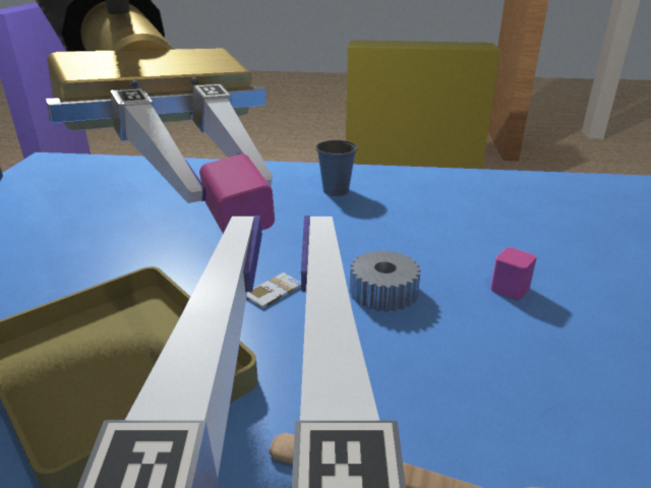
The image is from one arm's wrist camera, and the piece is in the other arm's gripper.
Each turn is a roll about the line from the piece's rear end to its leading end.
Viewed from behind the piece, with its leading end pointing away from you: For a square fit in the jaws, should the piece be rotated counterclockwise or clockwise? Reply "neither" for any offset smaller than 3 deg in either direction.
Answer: counterclockwise

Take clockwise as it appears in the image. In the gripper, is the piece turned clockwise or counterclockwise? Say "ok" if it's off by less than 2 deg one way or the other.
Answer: counterclockwise

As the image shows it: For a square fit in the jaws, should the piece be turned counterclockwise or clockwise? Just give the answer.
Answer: clockwise

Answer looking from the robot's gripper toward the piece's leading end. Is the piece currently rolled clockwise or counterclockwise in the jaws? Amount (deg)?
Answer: clockwise, 11 deg
